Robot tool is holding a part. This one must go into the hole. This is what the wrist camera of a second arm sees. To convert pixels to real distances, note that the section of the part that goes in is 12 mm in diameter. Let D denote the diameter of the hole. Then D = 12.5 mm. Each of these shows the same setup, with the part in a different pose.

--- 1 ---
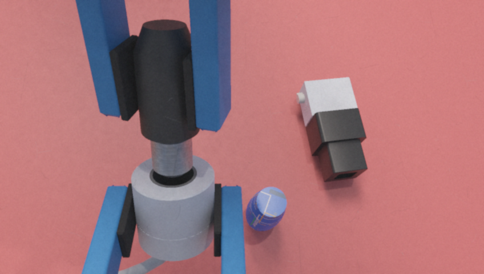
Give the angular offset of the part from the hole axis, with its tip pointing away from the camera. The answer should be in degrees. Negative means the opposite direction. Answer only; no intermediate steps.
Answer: 0.0
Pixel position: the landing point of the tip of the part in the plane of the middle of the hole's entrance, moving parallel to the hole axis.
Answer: (173, 173)
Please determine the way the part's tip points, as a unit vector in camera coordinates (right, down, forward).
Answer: [-0.03, 0.87, 0.49]

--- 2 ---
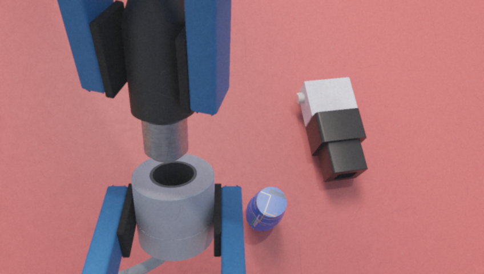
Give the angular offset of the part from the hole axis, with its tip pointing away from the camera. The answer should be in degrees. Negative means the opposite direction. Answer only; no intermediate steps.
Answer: 0.0
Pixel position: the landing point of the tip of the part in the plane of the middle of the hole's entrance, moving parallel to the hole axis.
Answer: (169, 187)
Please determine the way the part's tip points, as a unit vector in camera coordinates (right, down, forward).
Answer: [-0.03, 0.87, 0.49]

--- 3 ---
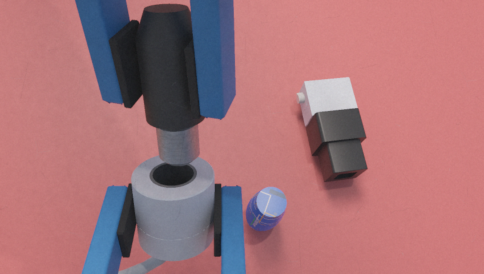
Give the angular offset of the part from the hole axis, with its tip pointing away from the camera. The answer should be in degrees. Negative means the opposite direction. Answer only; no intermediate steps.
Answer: -0.7
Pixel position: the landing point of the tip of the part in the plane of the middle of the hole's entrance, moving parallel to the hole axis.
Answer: (180, 174)
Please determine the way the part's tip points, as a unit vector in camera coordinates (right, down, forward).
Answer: [0.00, 0.87, 0.49]

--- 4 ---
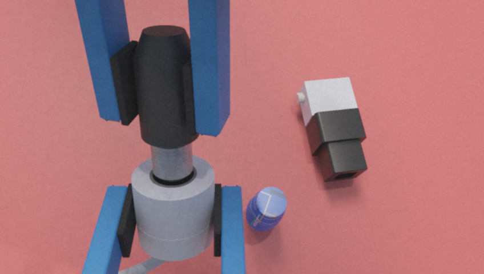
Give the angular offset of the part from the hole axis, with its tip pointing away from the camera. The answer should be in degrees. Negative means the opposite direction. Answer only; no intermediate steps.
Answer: -0.1
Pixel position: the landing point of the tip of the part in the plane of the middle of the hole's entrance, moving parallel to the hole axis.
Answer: (173, 173)
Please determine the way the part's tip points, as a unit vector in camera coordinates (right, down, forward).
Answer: [-0.03, 0.87, 0.49]

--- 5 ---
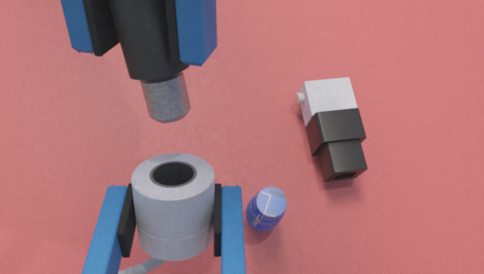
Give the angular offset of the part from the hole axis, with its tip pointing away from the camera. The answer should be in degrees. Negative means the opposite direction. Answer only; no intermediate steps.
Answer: -6.5
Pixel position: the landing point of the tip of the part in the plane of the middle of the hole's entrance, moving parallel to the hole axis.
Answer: (174, 169)
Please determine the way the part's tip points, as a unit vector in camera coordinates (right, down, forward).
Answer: [0.16, 0.90, 0.41]
